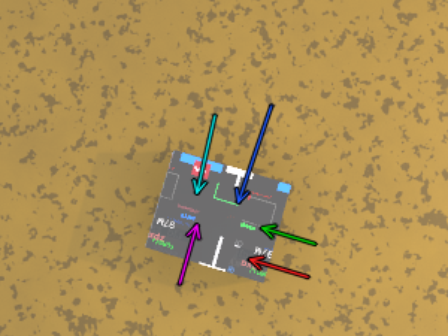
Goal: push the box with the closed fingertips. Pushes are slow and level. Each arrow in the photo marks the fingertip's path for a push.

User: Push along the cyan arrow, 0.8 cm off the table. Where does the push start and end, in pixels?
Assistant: From (215, 115) to (197, 192)

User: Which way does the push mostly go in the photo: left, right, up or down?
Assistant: down

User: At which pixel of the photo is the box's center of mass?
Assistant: (217, 215)

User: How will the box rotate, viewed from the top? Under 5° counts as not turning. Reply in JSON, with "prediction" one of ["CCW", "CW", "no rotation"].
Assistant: {"prediction": "CCW"}
